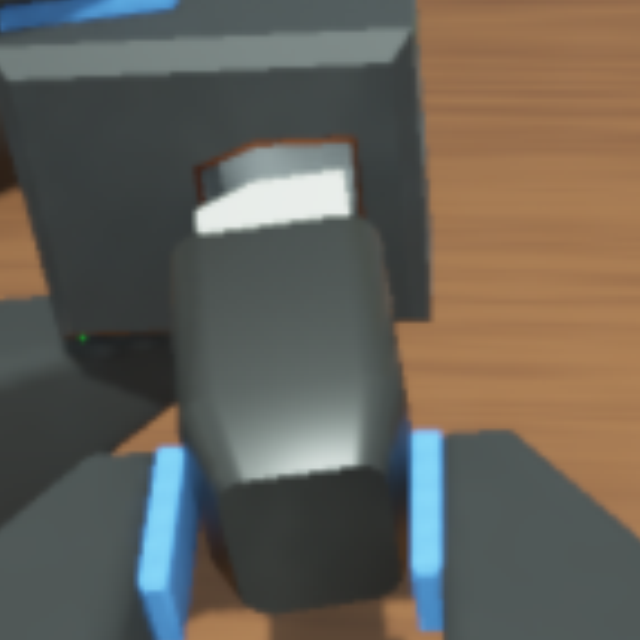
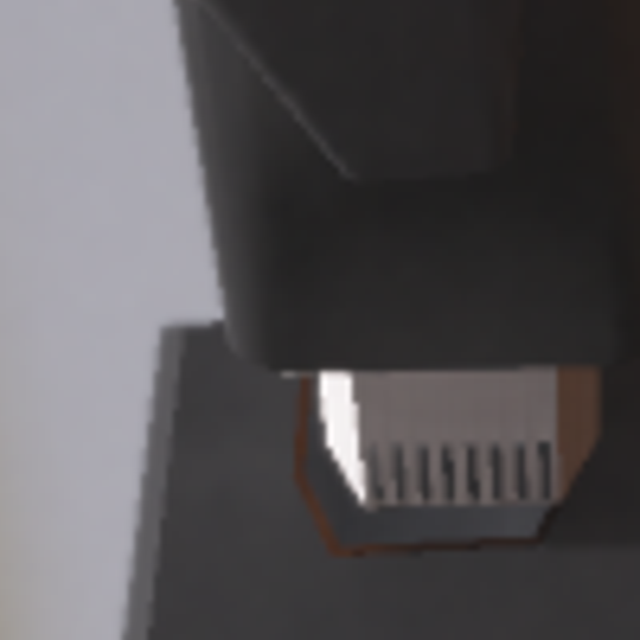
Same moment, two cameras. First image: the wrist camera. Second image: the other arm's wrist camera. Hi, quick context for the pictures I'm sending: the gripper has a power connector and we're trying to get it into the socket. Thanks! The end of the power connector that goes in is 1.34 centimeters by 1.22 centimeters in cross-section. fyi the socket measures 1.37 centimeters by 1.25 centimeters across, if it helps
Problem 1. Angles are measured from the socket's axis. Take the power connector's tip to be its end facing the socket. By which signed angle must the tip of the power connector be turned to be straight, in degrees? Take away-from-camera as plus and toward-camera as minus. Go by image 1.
+2°

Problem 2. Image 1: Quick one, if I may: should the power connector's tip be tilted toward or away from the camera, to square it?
Away

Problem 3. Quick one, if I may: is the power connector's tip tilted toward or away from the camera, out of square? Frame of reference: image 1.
Toward

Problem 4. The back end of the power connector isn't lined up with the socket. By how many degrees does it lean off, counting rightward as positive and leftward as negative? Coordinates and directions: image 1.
+7°

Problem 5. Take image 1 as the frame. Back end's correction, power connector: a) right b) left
b

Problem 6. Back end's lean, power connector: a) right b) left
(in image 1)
a

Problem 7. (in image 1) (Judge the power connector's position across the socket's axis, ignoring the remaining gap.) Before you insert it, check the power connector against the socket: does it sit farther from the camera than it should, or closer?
Farther
